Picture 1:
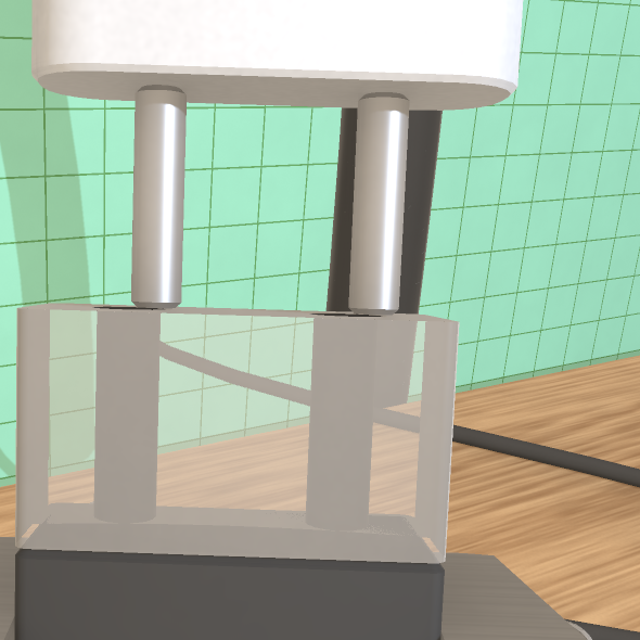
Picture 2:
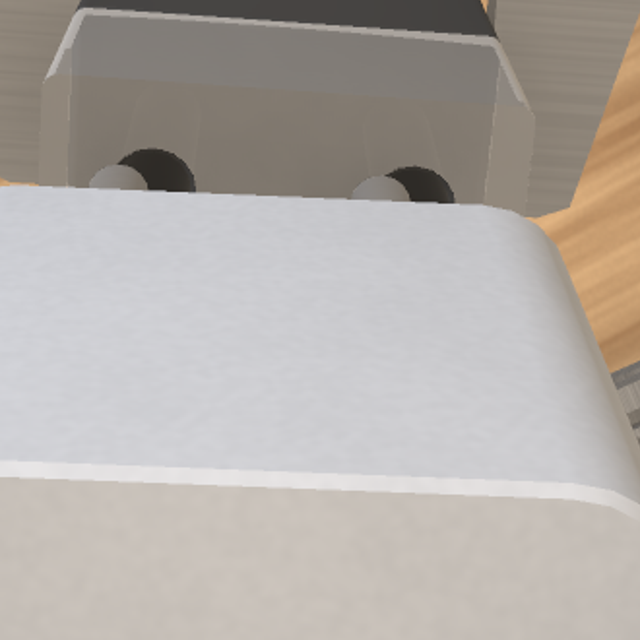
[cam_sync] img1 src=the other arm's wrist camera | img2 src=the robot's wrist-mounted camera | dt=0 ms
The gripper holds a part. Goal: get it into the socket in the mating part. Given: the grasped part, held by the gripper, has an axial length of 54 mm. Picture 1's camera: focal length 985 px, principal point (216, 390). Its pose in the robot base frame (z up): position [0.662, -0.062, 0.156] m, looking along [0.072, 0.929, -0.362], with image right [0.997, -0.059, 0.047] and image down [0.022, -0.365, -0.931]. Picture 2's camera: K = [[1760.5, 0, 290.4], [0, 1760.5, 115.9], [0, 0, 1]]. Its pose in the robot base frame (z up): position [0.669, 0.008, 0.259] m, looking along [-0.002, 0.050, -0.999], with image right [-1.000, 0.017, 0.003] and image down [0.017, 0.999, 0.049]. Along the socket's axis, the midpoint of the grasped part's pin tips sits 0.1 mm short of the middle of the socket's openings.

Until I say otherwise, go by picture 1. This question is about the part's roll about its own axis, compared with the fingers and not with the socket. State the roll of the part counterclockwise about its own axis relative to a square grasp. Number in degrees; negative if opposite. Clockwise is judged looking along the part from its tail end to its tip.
0
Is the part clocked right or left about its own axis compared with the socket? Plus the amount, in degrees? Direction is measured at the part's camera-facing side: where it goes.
right, 2 deg
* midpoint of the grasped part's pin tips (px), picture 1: (264, 310)
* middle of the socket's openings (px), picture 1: (237, 311)
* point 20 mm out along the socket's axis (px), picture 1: (245, 76)
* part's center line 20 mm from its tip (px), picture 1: (273, 74)
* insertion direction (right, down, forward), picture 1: [-0.03, 0.99, 0.12]
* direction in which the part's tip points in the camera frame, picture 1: [-0.03, 0.99, 0.12]
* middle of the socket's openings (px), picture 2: (282, 198)
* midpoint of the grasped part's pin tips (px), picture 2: (249, 196)
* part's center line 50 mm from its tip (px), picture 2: (233, 571)
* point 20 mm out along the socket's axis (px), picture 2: (283, 309)
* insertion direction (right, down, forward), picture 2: [-0.01, -0.30, 0.95]
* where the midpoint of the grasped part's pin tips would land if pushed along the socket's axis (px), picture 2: (249, 195)
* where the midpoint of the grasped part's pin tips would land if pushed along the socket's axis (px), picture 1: (264, 312)
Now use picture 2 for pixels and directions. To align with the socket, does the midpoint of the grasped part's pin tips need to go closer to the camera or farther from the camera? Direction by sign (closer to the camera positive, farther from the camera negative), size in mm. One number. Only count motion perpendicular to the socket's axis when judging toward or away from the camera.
-0.2
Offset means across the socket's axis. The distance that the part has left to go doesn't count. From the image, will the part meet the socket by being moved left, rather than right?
No
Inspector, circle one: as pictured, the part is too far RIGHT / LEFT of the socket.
Left
